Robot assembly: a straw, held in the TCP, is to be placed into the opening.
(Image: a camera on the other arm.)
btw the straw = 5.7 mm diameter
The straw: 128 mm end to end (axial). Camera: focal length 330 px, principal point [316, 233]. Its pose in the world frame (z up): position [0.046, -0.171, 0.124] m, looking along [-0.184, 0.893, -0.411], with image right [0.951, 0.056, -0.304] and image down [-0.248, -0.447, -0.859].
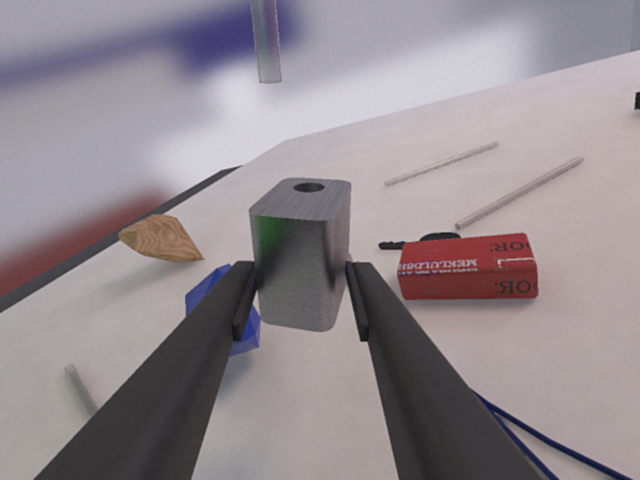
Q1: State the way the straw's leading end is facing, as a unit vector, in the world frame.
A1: [-0.23, -0.16, -0.96]
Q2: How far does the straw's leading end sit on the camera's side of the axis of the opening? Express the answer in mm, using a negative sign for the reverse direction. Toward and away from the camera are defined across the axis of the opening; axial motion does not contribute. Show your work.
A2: Leading end at [270, 81], opening at [309, 187]
Gap along the axis ≈ 26.8 mm
Pushed straight in, it lands at [277, 186]
Its miss has a component of 1.4 px further from the camera
Scale that way ≈ 1.1 px/mm
Offset = 1.4 / 1.1 = 1.3 mm
Answer: -1.3
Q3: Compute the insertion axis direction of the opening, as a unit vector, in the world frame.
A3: [-0.29, -0.01, -0.96]
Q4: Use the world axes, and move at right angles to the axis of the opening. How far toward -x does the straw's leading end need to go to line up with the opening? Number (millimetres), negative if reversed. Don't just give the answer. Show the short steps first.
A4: Move to the right ≈ 8.8 mm, along [0.95, 0.13, -0.29]
Move further from the camera ≈ -1.3 mm, along [-0.13, 0.99, 0.03]
x: 8.8 × 0.95 + -1.3 × -0.13 = 8.5 mm
Answer: -8.5
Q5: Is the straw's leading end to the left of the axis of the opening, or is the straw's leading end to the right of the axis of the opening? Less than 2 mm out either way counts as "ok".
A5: left
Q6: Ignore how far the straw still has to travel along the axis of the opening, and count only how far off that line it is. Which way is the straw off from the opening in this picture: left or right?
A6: left
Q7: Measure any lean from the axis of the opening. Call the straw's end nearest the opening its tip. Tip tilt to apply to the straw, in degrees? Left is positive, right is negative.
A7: +2°
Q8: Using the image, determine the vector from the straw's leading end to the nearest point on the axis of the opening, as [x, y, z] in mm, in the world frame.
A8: [8.5, -0.2, -2.6]
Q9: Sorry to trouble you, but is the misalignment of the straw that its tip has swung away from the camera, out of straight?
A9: No
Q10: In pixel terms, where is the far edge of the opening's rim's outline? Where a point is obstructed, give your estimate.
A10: [308, 182]
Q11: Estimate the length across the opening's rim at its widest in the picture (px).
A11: 32 px
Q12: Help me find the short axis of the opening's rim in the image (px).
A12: 10 px
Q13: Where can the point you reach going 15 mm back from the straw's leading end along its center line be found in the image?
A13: [264, 11]
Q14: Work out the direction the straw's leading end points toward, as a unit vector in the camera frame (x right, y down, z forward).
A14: [0.06, 0.95, 0.29]
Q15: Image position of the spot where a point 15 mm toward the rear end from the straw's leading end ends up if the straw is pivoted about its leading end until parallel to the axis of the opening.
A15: [266, 8]
